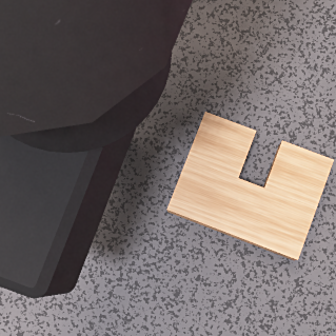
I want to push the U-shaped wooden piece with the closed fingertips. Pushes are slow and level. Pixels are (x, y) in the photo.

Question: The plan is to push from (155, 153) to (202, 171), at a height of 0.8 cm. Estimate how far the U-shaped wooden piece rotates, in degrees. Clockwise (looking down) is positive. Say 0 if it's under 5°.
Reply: 0
